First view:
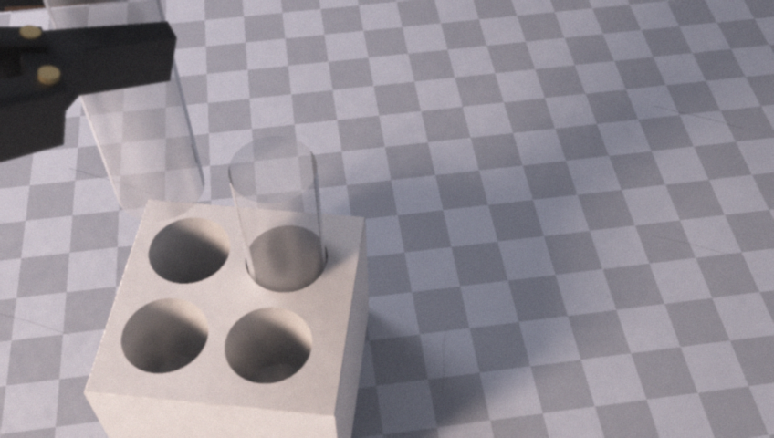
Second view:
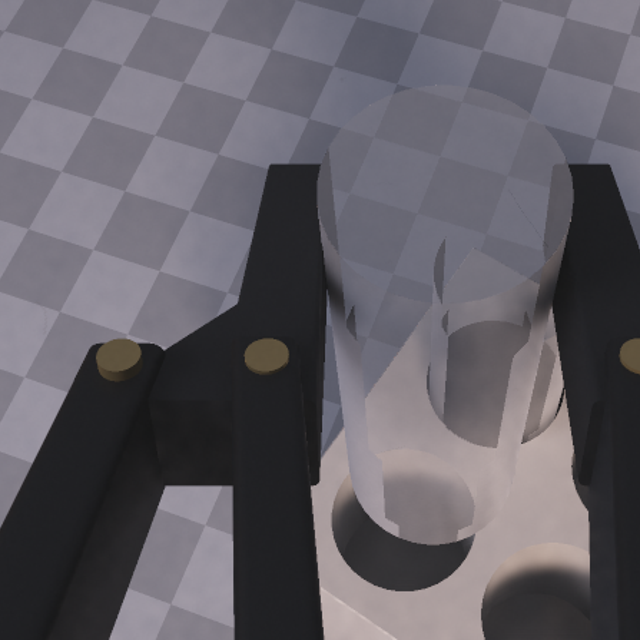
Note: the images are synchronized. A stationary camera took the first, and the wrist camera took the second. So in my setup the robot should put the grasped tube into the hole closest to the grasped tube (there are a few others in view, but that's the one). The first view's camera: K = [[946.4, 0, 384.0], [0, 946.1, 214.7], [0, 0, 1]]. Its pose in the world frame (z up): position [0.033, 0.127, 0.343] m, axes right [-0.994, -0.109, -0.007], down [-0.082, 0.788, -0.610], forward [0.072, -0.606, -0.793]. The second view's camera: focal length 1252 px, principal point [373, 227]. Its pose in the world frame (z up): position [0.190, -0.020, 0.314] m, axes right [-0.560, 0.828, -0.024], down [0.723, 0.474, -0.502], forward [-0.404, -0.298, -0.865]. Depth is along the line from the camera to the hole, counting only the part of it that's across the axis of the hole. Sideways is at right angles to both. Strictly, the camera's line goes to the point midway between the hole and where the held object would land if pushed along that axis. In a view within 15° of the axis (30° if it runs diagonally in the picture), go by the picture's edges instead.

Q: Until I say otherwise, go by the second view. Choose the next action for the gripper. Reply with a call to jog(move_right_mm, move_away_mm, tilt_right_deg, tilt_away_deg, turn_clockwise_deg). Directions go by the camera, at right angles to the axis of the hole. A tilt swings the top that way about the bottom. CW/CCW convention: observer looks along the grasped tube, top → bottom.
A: jog(-4.9, 3.6, 0, 0, 0)
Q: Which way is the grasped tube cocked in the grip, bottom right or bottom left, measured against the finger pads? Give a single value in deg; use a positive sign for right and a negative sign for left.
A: 1
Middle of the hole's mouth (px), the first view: [189, 249]
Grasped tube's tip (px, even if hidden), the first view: [161, 188]
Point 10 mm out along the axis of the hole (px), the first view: [184, 233]
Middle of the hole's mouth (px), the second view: [404, 518]
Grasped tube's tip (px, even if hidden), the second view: [431, 465]
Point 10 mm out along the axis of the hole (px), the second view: [403, 502]
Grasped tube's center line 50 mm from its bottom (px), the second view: [437, 342]
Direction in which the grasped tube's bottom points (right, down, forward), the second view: [0.02, 0.50, 0.86]
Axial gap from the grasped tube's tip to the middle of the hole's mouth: 42.5 mm
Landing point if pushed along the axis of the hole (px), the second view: [428, 536]
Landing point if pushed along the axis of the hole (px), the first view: [184, 263]
